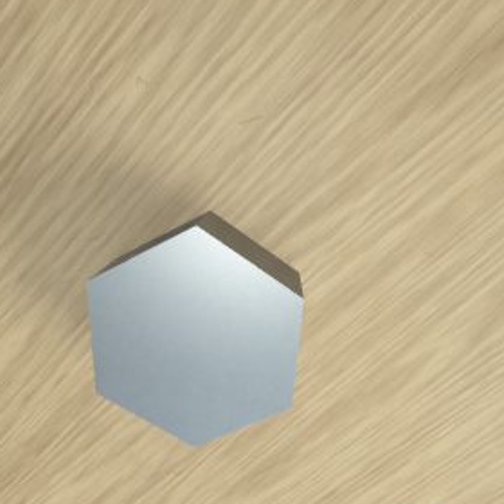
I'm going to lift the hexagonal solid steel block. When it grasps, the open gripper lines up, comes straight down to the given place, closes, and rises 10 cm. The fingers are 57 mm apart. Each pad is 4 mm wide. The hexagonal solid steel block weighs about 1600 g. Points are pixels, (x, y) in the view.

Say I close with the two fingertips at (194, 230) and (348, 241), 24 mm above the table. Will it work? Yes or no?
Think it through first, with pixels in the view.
Way in: a finger hits the hexagonal solid steel block at (186, 242).
Answer: No
